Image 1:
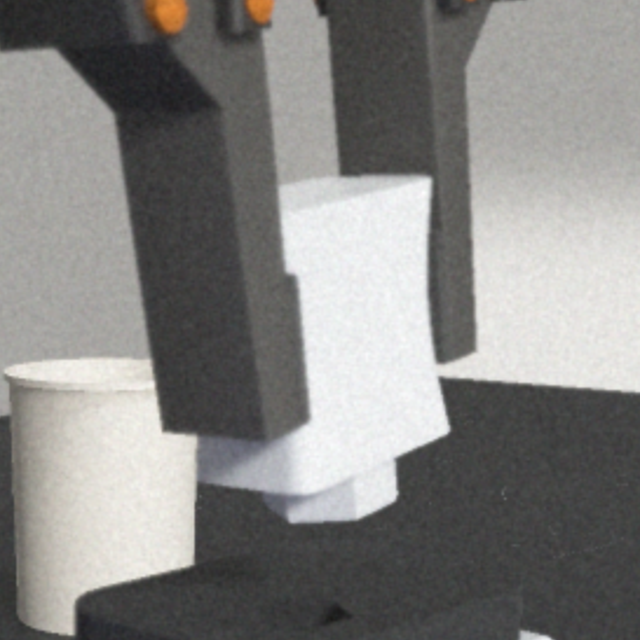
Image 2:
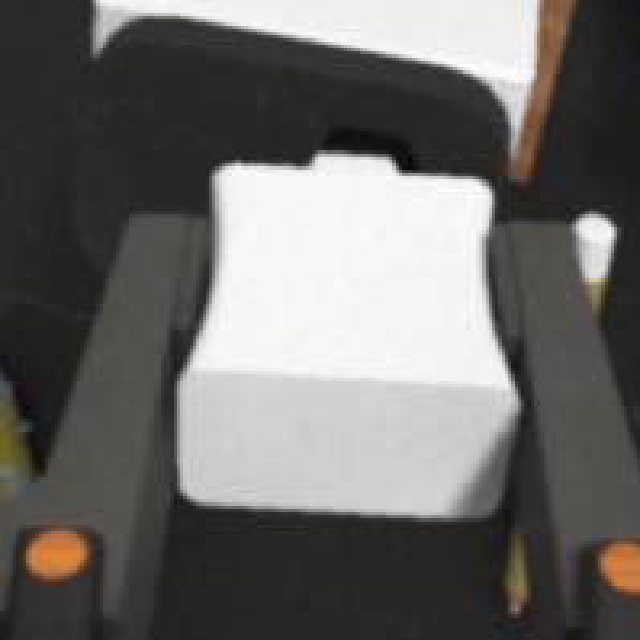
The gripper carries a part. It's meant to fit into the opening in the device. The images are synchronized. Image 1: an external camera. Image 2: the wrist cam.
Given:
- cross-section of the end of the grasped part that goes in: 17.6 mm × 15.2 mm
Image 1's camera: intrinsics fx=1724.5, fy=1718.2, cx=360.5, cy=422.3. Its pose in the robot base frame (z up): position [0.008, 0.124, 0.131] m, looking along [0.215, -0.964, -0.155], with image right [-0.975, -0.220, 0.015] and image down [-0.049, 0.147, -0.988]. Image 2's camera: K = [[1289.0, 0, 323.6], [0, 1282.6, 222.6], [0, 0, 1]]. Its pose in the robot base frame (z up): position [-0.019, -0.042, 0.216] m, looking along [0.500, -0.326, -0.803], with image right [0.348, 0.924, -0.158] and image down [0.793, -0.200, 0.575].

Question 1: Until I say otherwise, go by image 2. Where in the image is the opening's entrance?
x=364, y=179
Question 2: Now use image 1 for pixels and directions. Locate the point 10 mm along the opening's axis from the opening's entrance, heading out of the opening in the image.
x=289, y=539
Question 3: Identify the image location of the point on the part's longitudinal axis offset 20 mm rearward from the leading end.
x=317, y=355
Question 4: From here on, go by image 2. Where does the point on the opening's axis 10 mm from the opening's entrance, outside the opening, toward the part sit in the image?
x=354, y=221
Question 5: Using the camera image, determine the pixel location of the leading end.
x=348, y=204
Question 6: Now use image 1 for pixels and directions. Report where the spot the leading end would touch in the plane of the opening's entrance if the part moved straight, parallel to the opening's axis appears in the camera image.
x=329, y=620
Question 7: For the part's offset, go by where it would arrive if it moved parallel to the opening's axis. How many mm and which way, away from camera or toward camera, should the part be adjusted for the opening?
3.8 mm away from the camera.
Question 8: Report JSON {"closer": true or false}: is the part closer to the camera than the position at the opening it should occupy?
{"closer": true}
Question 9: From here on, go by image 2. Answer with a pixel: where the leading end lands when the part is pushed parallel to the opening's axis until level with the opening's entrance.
x=365, y=138
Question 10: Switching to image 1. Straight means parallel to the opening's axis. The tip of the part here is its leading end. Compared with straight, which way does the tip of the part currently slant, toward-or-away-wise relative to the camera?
Away from the camera
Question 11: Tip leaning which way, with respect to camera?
Away from the camera.
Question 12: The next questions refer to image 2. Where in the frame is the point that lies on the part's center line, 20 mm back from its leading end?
x=346, y=310
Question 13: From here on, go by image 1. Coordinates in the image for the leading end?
x=330, y=504
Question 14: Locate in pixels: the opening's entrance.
x=288, y=612
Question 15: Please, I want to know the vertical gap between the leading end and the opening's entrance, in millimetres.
15.7
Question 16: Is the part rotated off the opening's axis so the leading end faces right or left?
right
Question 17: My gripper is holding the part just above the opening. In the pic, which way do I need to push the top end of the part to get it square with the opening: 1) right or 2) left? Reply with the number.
1
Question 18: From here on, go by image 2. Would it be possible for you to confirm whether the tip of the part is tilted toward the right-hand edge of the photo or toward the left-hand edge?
It is tilted toward the left-hand edge.
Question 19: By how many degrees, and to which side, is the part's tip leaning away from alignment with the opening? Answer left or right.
7.8 degrees, left
